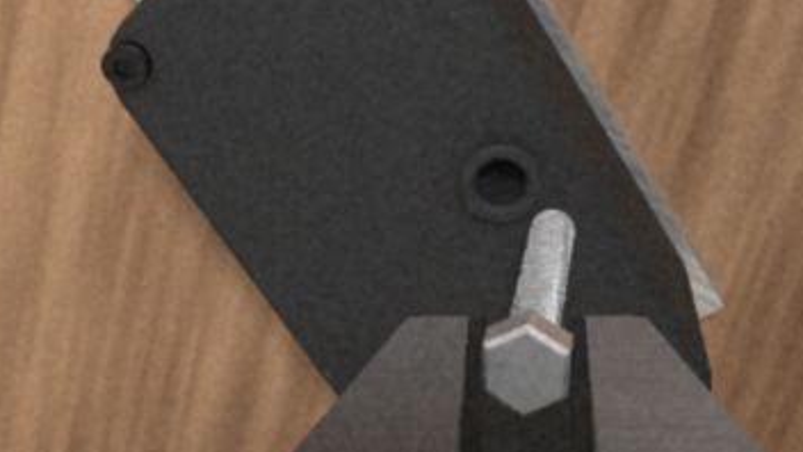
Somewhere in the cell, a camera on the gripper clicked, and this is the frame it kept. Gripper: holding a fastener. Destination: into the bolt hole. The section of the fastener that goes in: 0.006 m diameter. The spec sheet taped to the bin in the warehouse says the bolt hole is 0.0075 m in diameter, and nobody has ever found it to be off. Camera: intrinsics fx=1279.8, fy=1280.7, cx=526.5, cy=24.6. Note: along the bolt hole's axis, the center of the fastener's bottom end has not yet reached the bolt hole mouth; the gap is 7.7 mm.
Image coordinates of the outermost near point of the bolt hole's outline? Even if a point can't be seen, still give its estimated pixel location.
(500, 161)
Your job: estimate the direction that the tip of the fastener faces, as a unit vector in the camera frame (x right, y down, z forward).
[0.10, -0.23, 0.97]
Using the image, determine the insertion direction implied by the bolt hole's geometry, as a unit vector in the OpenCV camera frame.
[-0.01, -0.34, 0.94]
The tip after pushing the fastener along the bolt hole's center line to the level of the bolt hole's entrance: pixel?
(551, 201)
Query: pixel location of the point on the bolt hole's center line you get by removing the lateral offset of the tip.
(500, 211)
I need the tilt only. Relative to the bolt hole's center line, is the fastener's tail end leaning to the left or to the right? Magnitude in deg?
5.8 degrees left
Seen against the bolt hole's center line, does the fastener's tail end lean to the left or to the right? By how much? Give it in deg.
5.8 degrees left
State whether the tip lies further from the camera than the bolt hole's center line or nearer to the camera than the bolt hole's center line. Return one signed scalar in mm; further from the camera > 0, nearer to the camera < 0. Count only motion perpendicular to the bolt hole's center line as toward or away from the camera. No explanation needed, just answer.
2.7
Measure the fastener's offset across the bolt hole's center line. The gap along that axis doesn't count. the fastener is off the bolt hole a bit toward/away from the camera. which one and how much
away, 2.7 mm
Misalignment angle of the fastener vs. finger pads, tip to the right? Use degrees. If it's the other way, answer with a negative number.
5.5
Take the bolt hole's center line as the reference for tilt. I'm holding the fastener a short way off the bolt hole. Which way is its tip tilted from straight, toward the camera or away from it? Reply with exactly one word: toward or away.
away
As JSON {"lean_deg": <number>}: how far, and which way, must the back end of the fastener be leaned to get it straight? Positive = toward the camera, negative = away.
{"lean_deg": -6.6}
